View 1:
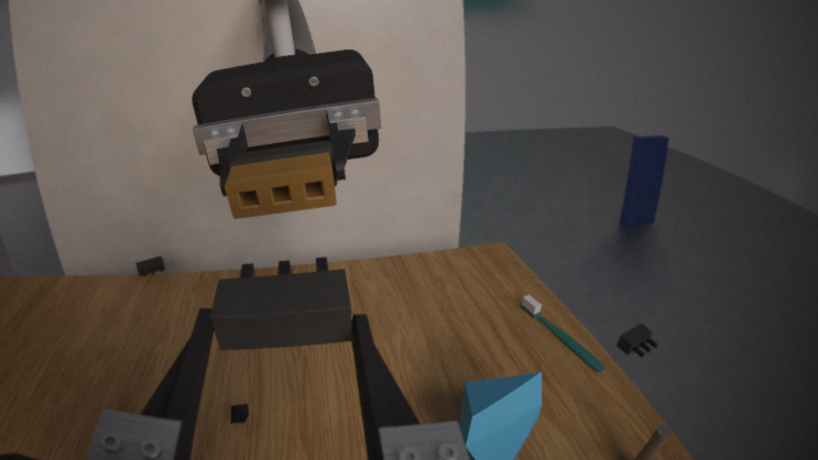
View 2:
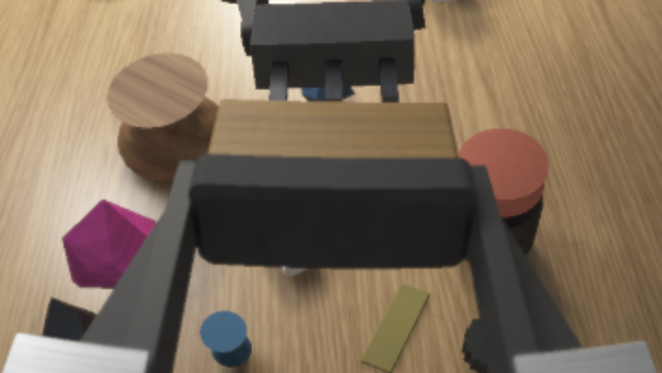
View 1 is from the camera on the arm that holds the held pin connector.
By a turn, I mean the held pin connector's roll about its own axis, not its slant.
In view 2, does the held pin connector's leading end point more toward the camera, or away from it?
toward

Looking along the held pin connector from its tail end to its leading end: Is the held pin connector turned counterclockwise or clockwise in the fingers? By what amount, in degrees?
counterclockwise, 9°
